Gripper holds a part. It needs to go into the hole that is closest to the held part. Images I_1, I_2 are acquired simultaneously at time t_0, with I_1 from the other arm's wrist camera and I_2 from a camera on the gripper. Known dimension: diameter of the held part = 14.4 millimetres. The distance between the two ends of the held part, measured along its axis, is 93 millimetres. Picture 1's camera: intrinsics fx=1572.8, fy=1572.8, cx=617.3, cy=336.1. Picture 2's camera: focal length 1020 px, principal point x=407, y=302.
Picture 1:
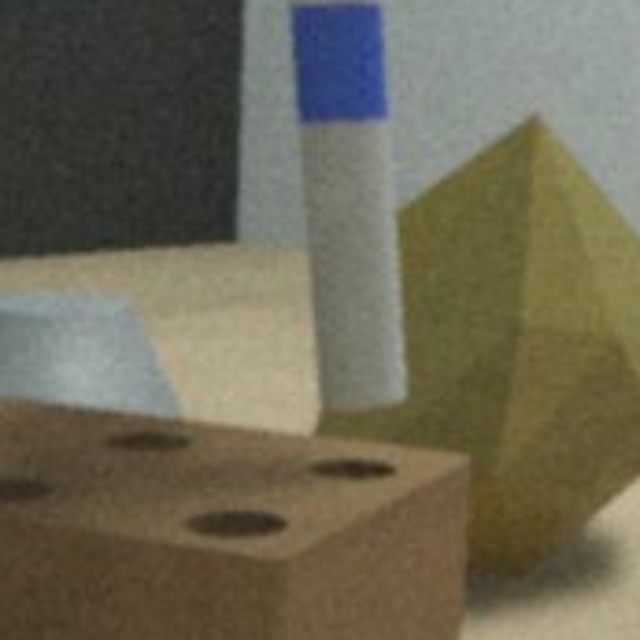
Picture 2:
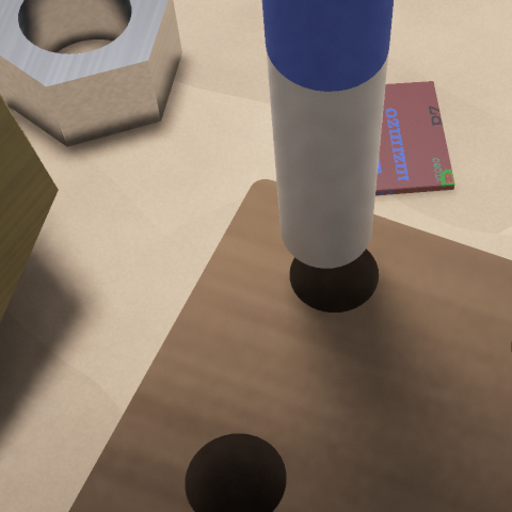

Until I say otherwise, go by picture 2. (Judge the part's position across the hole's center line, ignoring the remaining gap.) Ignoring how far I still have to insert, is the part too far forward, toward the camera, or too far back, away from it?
It's too far back.
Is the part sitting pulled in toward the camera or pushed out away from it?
Pushed out away from the camera, 1.1 mm.
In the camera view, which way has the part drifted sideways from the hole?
To the left
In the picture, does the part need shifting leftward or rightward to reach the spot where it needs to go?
It needs shifting rightward.
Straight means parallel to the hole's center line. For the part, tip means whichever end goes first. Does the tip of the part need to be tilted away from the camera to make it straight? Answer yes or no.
no
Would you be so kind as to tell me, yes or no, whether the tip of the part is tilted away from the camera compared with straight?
Yes
